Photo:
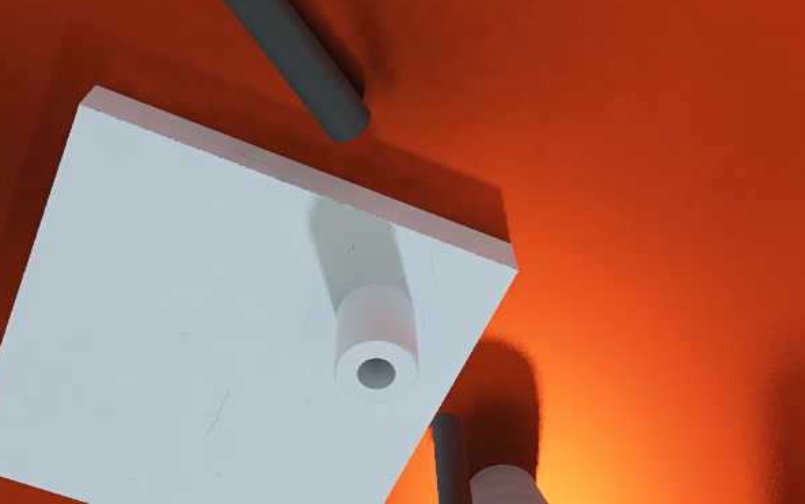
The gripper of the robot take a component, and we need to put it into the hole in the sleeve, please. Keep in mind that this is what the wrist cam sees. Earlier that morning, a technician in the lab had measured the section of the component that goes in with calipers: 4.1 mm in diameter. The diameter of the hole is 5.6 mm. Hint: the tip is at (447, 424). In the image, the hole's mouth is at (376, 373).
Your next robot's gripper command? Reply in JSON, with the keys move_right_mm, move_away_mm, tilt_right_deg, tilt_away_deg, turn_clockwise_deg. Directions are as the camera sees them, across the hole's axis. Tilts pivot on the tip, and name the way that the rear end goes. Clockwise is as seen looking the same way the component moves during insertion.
{"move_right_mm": -9.5, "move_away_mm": -2.2, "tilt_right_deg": 0, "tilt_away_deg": 0, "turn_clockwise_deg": 0}
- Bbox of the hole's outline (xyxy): [357, 358, 395, 389]
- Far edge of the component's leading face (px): (447, 435)
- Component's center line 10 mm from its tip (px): (453, 483)
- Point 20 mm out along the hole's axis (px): (376, 484)
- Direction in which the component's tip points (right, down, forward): [0.00, -0.38, 0.93]
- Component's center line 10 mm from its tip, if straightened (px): (453, 482)
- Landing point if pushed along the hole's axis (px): (442, 382)
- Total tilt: 0 deg
